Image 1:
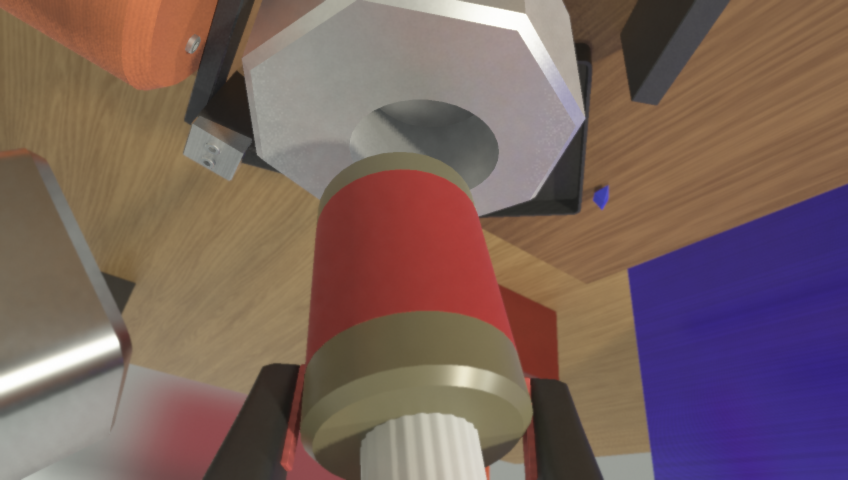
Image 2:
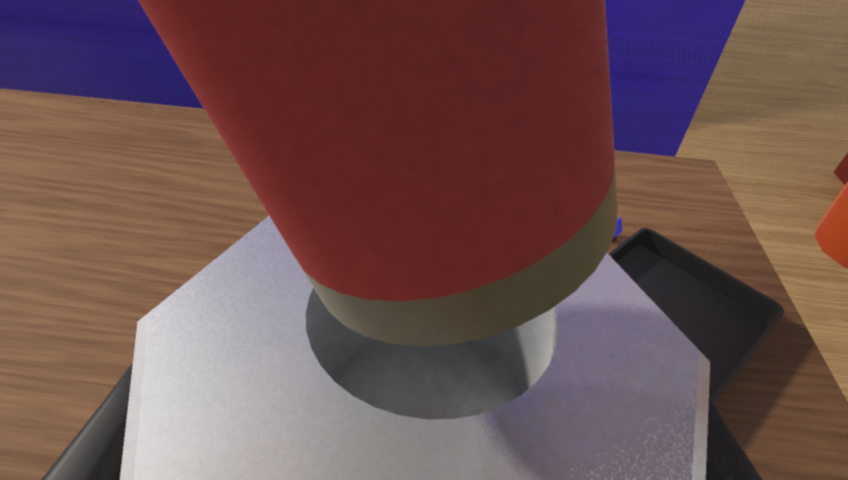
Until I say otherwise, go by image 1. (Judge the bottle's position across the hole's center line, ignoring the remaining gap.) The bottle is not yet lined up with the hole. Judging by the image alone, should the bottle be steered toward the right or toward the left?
Toward the right
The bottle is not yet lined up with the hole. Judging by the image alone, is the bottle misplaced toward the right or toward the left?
Toward the left
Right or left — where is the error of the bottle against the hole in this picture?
Left
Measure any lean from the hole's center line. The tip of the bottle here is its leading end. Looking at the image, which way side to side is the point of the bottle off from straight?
Left
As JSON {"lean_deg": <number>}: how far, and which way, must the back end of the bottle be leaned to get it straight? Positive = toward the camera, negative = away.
{"lean_deg": -17.1}
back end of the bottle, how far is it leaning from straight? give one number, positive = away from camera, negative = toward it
-17.1°
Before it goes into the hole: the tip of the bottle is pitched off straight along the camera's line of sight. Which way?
Away from the lens
